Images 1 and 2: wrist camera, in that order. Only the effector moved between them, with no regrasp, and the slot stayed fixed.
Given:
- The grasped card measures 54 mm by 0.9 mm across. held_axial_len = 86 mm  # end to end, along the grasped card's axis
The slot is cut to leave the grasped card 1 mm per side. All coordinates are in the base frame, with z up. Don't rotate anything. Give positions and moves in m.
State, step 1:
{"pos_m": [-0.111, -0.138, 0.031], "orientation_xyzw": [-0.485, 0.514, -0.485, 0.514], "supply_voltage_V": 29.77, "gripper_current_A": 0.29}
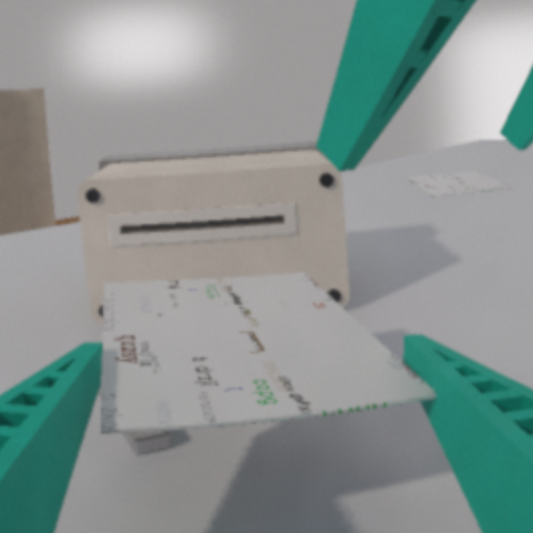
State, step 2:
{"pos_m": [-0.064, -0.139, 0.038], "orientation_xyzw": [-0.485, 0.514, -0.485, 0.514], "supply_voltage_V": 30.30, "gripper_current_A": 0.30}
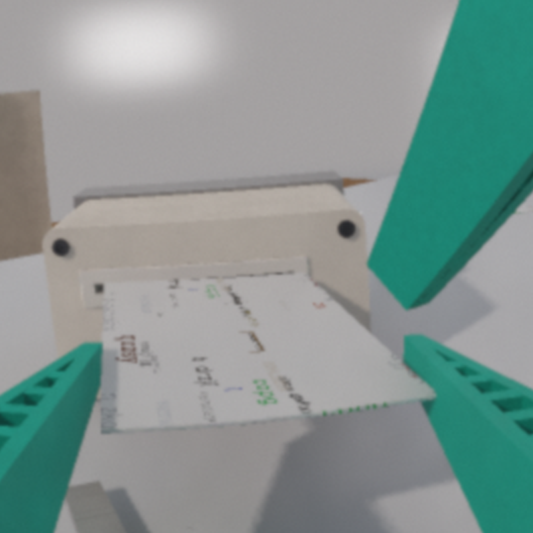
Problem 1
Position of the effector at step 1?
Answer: [-0.111, -0.138, 0.031]
